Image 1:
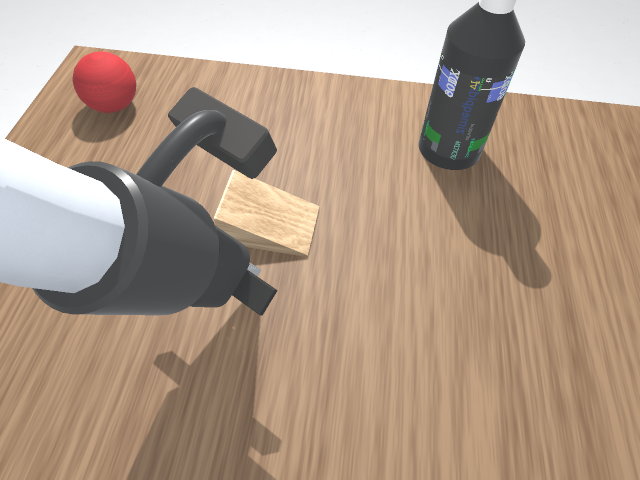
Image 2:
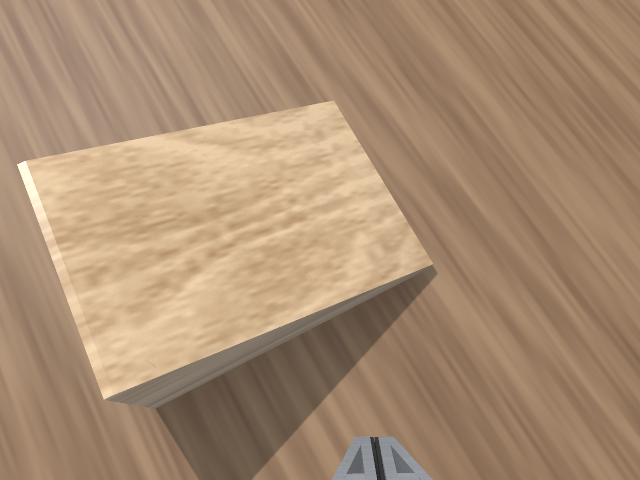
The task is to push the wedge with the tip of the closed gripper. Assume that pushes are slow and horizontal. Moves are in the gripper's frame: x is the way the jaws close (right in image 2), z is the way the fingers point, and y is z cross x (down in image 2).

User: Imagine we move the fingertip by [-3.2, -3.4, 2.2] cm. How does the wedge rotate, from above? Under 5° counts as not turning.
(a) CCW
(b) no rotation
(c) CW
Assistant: b

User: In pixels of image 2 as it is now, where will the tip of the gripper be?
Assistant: [236, 280]

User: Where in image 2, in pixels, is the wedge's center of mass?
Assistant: [206, 247]
